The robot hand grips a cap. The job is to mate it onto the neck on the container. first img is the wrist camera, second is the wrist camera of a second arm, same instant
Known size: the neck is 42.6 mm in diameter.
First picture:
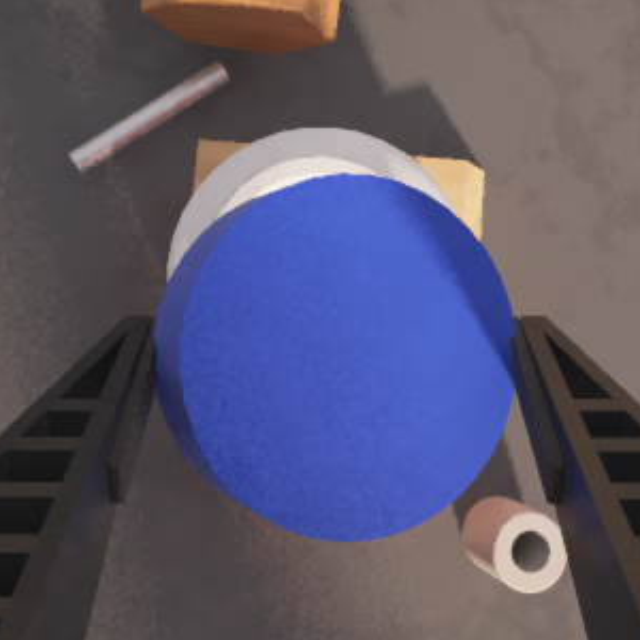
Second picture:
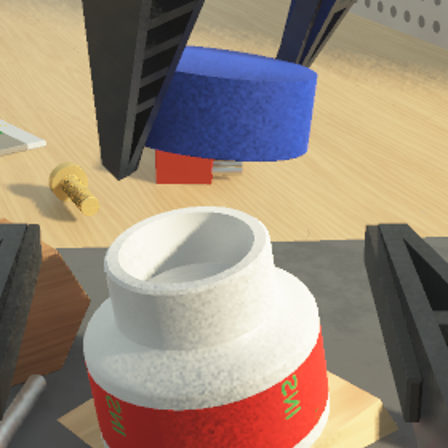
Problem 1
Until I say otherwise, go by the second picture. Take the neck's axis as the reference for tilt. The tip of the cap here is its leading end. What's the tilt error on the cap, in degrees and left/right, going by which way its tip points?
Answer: 16° left
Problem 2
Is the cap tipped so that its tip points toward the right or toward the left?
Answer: Its tip points toward the left.
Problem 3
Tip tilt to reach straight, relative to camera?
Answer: 12° away from the camera.
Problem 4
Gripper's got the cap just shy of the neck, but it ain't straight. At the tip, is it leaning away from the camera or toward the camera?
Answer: Toward
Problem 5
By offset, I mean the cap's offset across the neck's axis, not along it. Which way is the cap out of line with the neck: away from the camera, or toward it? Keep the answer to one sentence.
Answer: It is out of line toward the camera.
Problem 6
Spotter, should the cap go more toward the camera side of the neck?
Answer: No
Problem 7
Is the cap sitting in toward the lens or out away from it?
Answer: in
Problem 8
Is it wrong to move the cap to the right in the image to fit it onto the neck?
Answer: Yes
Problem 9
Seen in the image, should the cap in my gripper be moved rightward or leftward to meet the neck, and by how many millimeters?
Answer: Leftward, 9.1 mm
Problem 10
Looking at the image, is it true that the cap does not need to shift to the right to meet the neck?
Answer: Yes
